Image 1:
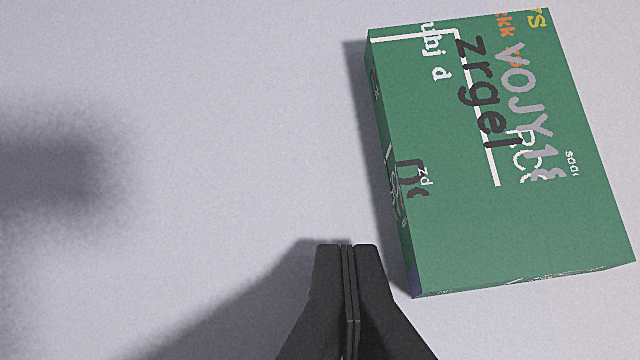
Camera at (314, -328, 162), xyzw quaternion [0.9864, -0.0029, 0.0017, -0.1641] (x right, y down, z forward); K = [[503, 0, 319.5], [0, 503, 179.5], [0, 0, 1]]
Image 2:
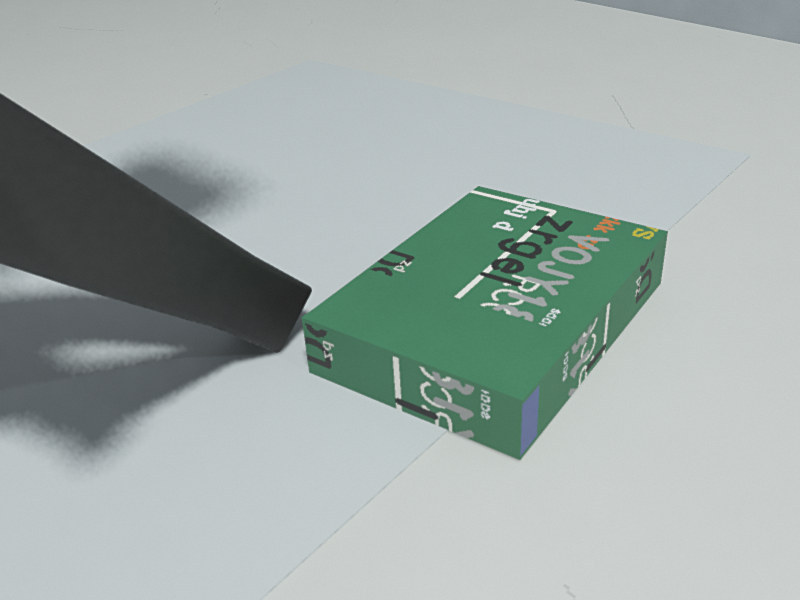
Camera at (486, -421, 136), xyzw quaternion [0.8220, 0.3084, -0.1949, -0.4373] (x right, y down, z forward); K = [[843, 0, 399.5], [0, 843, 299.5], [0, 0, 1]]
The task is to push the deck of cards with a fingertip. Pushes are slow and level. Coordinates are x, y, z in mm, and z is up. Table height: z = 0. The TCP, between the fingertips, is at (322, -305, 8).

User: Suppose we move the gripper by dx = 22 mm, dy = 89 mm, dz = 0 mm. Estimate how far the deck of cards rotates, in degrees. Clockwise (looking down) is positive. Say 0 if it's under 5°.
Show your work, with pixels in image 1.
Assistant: The push goes from (345, 272) to (400, 25).
In image 1, it goes mostly up.
The center of mass is at (482, 146).
The push's line passes left of the center of mass.
Pushing up, left of the center of mass, turns it clockwise.
Answer: 15
